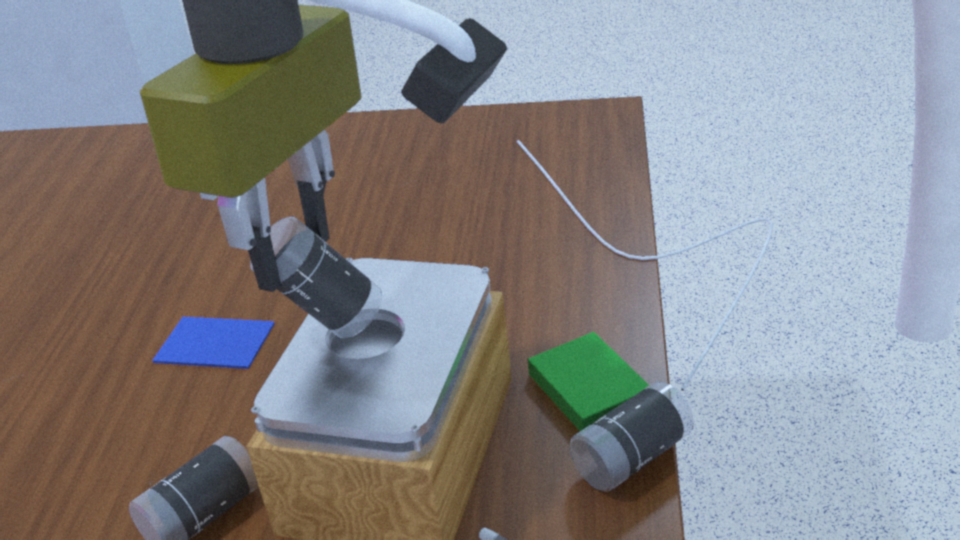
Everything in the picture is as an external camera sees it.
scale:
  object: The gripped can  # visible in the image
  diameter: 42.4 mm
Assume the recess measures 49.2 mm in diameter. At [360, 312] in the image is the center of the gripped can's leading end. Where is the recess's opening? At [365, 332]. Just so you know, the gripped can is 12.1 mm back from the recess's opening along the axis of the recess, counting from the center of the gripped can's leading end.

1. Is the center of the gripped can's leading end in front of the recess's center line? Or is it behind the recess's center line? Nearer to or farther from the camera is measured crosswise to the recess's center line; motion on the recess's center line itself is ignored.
behind
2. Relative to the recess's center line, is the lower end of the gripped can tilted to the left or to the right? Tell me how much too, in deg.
right, 34.5°
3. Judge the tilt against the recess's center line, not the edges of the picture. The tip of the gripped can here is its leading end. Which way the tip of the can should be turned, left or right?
It should be turned to the left.
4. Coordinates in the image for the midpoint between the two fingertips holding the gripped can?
[295, 262]
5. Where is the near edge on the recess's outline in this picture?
[369, 355]
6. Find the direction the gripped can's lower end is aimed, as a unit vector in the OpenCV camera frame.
[0.64, 0.57, 0.52]
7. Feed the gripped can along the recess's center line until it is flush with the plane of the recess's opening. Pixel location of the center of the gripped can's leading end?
[363, 327]
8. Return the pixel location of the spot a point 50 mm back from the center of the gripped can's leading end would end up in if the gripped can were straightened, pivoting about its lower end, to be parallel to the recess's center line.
[347, 250]
